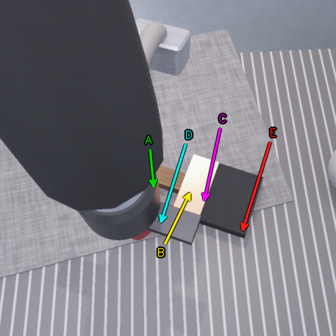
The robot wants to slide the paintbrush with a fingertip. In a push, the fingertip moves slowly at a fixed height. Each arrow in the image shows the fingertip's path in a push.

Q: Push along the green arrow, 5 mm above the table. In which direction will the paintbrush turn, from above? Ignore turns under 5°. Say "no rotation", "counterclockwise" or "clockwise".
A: counterclockwise
